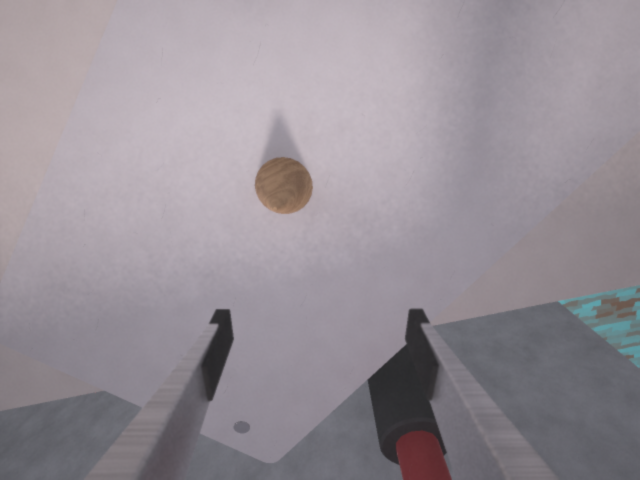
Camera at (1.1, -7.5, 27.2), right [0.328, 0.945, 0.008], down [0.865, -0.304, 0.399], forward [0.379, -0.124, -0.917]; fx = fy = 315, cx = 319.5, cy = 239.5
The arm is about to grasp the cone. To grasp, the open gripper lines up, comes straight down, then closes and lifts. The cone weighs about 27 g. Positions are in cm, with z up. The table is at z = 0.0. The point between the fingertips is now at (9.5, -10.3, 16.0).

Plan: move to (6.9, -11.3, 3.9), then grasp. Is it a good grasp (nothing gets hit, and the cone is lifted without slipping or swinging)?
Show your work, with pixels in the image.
Open fingertips: (245, 199) and (345, 200)
Their height above the table: 3.9 cm
Way in: clear.
The fingers overlap it by 2.4 cm from their tips.
Width at the pads: 2.0 cm
Once gripped, the pads press on it about 20° from head-on.
Weight: about 27 g
Center of mass: (281, 191), 0.0 cm horizontally from the middle of where it's gripped
The pads can hold that.
Answer: Yes.

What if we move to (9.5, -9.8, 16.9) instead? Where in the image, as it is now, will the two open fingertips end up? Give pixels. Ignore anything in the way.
(239, 334) and (425, 334)

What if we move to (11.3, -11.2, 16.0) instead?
(232, 358) and (396, 358)

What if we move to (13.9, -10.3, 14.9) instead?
(274, 375) and (419, 375)
